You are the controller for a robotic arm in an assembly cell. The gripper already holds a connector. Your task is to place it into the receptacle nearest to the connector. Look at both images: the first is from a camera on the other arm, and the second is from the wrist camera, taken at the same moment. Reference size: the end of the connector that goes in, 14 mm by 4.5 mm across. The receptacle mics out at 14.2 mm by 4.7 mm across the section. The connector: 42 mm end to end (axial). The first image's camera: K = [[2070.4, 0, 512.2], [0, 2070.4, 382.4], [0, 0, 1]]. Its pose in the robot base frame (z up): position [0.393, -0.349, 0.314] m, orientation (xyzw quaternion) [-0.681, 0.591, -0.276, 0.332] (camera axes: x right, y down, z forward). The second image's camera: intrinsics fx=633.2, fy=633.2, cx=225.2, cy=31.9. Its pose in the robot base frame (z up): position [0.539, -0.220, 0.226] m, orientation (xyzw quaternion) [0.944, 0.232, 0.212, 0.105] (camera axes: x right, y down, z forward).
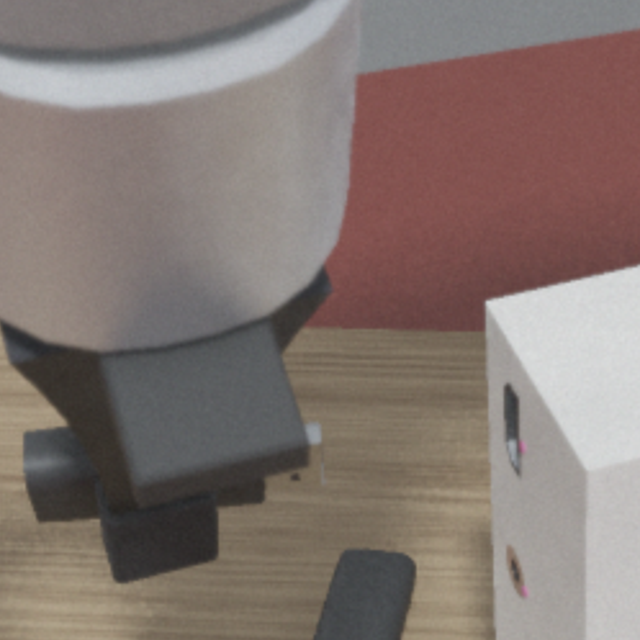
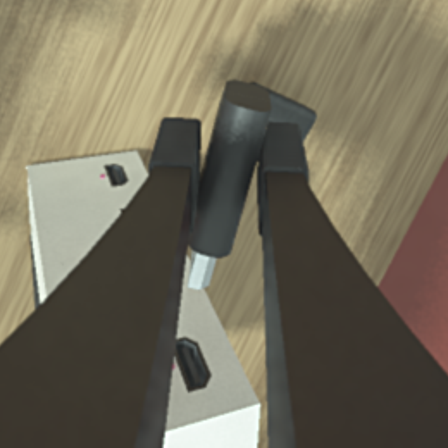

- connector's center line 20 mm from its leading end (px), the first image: (186, 463)
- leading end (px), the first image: (322, 451)
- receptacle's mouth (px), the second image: (191, 362)
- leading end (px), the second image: (199, 270)
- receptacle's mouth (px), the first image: (512, 426)
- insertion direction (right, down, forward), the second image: [-0.04, 0.95, 0.30]
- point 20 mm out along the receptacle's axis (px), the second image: (193, 293)
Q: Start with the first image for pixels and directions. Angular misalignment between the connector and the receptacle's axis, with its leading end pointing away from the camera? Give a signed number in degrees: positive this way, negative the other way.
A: -9
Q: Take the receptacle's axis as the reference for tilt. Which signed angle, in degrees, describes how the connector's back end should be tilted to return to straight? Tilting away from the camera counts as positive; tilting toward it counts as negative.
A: -9°
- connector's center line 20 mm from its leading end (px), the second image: (221, 190)
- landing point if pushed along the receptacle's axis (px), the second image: (196, 376)
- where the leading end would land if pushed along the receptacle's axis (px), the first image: (512, 404)
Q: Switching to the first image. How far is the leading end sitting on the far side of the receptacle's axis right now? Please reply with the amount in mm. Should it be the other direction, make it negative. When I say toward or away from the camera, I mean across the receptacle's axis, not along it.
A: -3.1
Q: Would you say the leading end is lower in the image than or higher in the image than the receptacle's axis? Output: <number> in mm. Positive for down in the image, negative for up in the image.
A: -3.2
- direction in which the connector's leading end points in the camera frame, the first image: [0.99, -0.09, 0.10]
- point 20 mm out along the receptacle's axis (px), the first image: (387, 457)
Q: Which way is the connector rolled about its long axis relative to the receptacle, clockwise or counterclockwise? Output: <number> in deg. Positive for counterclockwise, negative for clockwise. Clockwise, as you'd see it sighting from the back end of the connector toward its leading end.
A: -22
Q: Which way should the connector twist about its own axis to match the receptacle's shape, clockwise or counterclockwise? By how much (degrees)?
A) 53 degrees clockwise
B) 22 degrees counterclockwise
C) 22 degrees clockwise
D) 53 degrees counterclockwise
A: B
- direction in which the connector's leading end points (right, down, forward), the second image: [-0.24, 0.94, 0.23]
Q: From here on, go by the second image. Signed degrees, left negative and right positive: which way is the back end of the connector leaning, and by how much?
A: +12°
